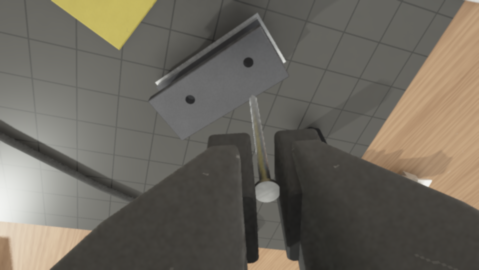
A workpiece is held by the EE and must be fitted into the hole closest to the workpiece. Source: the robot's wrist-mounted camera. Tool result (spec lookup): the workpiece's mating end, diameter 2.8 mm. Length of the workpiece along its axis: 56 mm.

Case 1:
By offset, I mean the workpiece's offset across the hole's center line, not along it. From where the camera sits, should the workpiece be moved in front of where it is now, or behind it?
in front
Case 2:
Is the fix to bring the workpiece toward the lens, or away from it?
Toward the lens, 4 mm.
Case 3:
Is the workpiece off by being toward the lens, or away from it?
Away from the lens, 4 mm.
